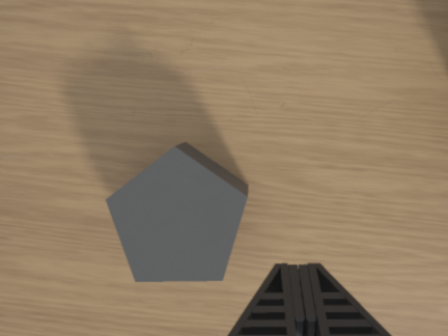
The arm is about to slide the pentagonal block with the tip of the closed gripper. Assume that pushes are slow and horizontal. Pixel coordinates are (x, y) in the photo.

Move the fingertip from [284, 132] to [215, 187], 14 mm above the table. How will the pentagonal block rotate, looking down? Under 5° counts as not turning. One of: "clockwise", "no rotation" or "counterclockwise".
no rotation
